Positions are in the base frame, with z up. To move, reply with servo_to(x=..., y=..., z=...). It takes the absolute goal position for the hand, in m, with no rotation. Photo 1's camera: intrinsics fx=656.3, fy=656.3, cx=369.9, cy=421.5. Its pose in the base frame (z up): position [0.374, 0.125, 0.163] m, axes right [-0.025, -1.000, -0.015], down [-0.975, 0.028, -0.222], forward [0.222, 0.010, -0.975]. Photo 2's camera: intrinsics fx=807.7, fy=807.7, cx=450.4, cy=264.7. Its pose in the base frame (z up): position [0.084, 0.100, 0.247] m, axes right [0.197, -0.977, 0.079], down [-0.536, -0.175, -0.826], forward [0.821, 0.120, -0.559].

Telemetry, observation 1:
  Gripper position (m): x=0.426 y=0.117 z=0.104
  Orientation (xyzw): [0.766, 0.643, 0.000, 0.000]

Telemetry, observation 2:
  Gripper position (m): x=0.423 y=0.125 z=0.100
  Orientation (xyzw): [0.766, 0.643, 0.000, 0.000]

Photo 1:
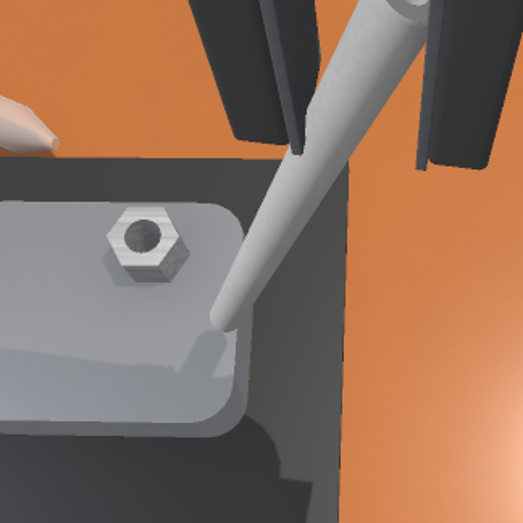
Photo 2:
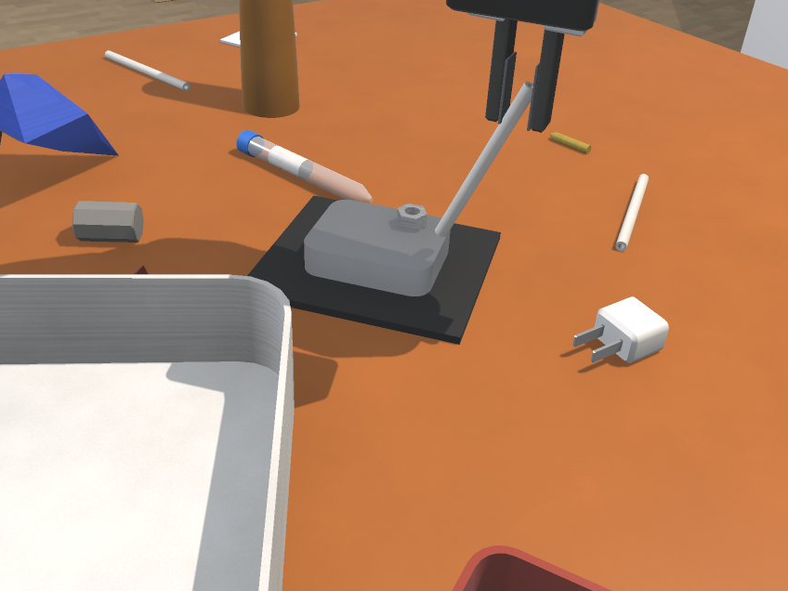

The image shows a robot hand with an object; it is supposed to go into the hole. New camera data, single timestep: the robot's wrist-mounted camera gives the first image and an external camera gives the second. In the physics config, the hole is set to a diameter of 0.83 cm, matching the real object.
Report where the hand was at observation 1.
x=0.426 y=0.117 z=0.104
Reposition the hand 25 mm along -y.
servo_to(x=0.423, y=0.100, z=0.100)
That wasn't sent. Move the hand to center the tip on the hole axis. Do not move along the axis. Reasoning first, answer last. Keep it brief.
Now at x=0.423 y=0.125 z=0.100
Move by x=0.021 y=0.020 z=0.000
x: 0.423 + 0.021 = 0.444
y: 0.125 + 0.020 = 0.145
z: 0.100 + 0.000 = 0.100
Final answer: servo_to(x=0.444, y=0.145, z=0.100)
